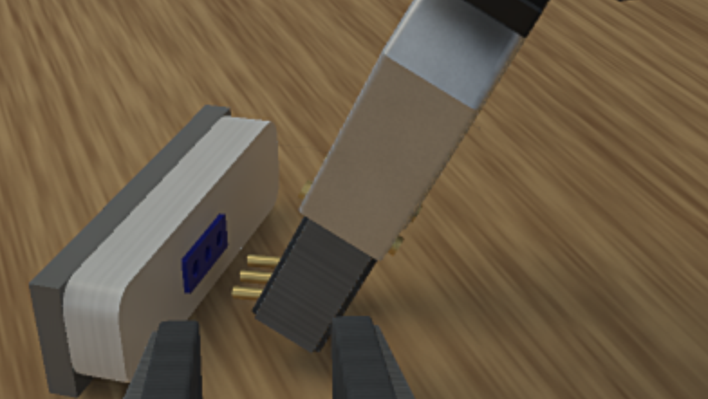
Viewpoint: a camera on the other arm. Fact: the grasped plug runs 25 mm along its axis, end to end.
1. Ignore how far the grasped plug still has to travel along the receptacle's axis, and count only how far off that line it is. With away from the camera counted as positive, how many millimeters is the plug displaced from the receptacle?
-5 mm
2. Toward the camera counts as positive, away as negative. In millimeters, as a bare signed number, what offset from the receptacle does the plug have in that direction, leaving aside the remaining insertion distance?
5
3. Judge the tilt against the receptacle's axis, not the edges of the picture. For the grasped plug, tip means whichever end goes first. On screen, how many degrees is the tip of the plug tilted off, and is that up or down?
4°, down
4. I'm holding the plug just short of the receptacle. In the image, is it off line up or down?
down
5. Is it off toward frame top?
No
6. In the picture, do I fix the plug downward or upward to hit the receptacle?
Fix it upward in the picture.
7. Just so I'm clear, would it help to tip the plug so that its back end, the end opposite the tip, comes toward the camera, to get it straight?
Yes
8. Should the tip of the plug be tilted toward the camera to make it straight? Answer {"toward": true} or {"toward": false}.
{"toward": false}
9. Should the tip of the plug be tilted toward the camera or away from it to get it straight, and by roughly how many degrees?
Away from the camera, 7°
